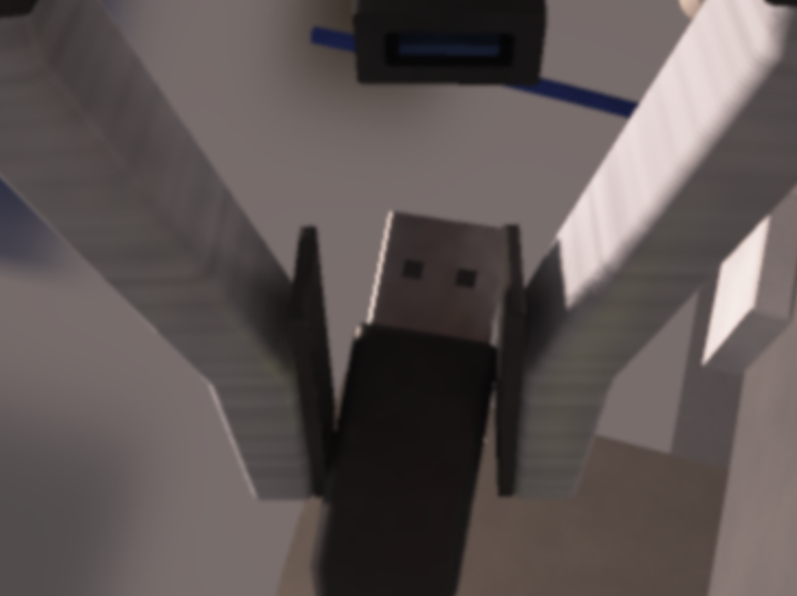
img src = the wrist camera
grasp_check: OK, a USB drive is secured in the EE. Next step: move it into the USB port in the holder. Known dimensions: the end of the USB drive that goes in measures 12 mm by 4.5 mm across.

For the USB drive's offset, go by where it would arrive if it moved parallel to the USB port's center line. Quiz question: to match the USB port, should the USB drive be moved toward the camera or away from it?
Toward it

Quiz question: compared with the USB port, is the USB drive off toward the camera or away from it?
Away from it

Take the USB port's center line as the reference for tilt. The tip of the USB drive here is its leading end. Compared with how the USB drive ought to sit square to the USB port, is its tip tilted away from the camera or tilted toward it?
Toward it

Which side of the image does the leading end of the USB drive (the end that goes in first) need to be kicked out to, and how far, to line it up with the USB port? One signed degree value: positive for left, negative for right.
10°
